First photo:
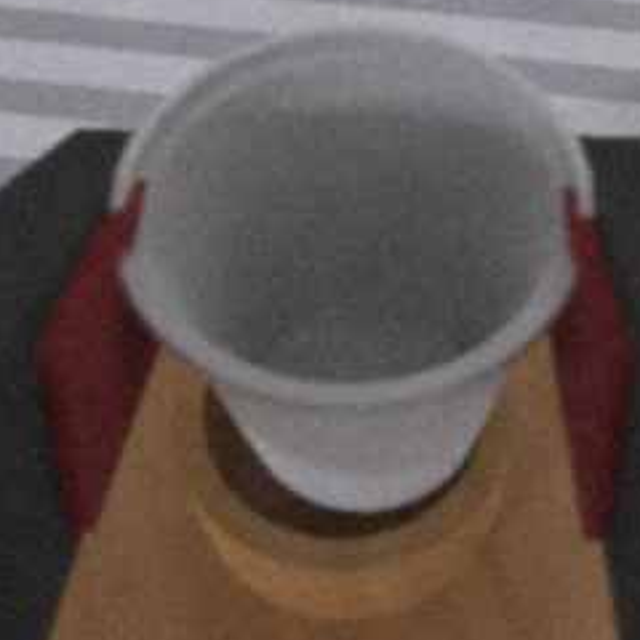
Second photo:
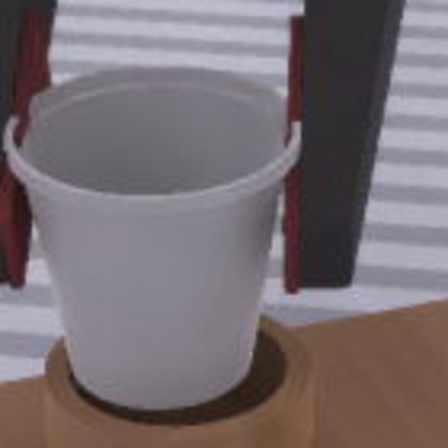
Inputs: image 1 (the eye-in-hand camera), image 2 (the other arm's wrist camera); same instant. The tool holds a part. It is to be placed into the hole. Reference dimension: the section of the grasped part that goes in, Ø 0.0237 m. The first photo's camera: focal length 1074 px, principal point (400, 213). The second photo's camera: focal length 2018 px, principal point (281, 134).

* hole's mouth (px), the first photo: (343, 399)
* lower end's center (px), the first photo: (364, 398)
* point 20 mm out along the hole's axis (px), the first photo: (332, 299)
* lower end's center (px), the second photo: (161, 357)
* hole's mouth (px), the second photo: (178, 365)
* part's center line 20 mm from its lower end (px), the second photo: (157, 225)
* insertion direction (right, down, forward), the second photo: [0.00, 0.91, 0.42]
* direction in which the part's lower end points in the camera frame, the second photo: [0.00, 0.89, 0.46]
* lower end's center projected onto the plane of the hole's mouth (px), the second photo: (161, 364)
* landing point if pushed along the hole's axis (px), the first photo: (365, 402)
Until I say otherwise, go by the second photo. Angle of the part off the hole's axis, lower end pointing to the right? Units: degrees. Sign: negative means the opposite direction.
1
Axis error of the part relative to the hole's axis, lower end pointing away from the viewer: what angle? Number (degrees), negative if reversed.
2
